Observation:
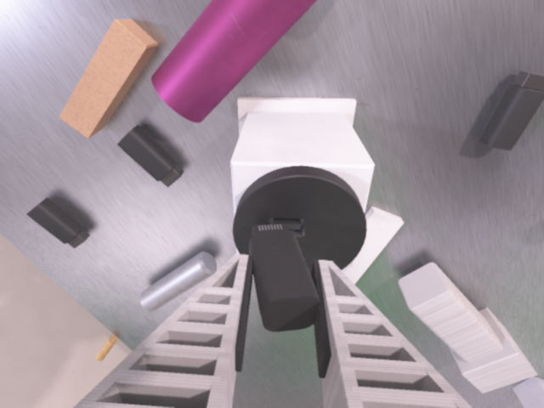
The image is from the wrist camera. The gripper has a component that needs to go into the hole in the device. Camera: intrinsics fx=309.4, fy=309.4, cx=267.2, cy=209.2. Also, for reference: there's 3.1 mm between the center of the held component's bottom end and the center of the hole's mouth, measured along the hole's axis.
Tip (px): (268, 233)
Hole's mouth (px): (286, 227)
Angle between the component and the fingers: 11.8°
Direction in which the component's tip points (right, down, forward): [-0.16, -0.52, 0.84]
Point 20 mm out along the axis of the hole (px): (287, 264)
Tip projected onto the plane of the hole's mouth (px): (269, 228)
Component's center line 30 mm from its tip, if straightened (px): (264, 296)

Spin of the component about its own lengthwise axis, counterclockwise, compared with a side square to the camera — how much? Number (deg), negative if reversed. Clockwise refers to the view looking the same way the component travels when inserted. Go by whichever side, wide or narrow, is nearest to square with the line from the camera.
-15.7

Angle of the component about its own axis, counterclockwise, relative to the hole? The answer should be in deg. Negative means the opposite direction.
-2.8

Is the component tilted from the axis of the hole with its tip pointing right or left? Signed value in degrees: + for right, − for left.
-11.8

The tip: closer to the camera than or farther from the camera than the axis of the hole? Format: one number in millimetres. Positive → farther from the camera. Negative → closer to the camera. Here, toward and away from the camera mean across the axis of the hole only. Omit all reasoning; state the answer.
0.5

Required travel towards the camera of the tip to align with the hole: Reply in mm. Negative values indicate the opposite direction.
0.5
